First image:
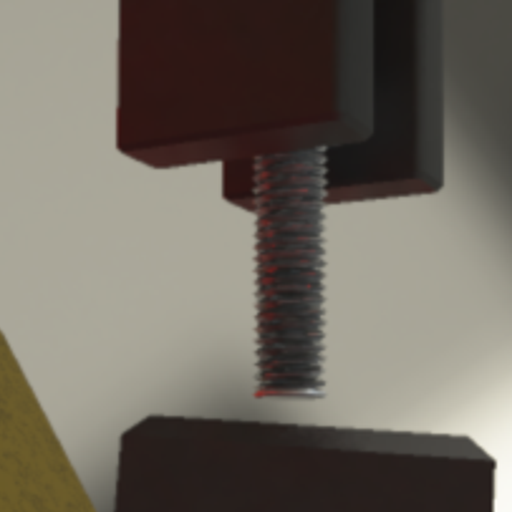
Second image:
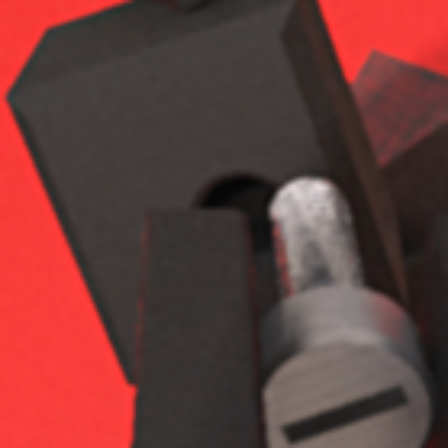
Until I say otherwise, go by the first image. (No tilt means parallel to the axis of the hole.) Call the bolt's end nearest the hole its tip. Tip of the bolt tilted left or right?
Right

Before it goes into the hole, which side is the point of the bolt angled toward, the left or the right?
It's angled toward the right.

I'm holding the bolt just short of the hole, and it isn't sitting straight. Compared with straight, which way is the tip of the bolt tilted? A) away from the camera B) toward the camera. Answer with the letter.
A

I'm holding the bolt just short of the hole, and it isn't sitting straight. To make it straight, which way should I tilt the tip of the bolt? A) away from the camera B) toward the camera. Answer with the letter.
B

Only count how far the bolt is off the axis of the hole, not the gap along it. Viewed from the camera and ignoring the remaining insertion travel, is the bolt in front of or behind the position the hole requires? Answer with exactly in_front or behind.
in_front
